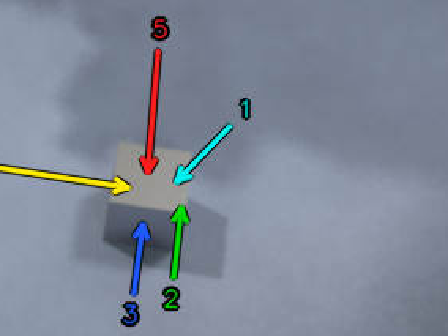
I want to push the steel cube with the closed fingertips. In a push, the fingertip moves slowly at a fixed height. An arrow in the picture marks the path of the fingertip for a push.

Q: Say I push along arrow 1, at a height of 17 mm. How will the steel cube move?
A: It slides, and turns clockwise by about 20° (seen from above).
